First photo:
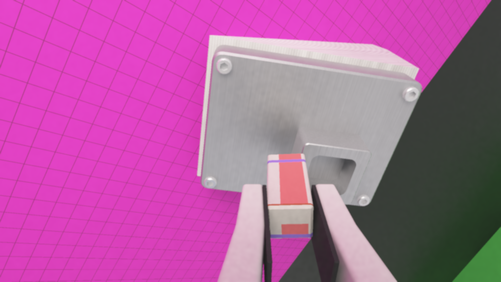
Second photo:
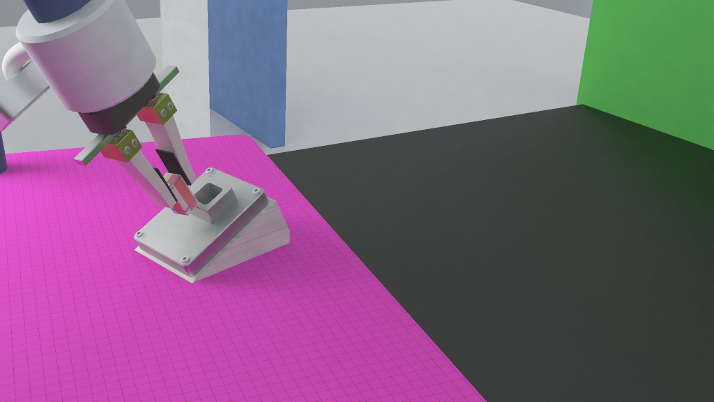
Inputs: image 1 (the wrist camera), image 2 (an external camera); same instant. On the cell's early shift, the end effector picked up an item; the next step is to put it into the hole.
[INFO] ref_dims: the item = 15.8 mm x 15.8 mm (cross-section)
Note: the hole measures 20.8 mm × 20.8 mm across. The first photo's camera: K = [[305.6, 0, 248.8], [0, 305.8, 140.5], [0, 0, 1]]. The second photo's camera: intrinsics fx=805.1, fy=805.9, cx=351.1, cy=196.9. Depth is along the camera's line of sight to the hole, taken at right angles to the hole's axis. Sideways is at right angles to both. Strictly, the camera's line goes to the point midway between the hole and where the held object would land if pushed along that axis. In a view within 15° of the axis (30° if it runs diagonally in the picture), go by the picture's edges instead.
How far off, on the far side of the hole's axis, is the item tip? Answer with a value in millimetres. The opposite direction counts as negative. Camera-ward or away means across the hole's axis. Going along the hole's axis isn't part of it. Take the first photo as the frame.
-12.2
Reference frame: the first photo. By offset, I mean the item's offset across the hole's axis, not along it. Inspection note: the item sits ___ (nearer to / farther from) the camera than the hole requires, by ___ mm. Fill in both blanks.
Nearer to, 12.2 mm
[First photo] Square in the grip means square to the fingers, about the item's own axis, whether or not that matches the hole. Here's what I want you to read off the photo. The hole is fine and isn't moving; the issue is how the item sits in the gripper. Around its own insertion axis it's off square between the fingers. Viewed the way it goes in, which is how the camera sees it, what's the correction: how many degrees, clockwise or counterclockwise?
5 degrees clockwise
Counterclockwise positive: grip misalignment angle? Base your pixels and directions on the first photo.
+5°
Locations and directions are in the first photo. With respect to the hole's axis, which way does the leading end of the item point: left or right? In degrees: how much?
right, 4 deg
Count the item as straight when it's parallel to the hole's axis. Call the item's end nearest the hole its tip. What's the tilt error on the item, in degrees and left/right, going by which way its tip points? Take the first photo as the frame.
4° right
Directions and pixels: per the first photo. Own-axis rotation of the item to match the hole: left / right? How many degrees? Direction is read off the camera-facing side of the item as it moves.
right, 14 deg
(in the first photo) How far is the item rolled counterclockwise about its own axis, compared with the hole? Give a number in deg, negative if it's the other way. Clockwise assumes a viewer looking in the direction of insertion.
14
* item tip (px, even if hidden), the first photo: (286, 168)
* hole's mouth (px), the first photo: (329, 176)
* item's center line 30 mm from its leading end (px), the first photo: (289, 216)
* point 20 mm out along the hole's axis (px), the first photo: (341, 206)
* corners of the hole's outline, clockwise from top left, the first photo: (313, 154), (358, 160), (344, 196), (301, 191)
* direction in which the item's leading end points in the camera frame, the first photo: [0.06, -0.51, 0.86]
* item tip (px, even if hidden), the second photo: (186, 207)
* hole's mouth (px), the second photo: (207, 193)
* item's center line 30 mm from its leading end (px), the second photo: (169, 183)
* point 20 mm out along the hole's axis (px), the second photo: (197, 176)
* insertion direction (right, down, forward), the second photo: [0.26, 0.71, 0.66]
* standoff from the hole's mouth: 1.7 mm
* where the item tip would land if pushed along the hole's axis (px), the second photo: (187, 209)
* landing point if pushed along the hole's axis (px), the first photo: (285, 165)
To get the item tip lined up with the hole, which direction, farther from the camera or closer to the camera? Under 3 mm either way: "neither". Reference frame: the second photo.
farther
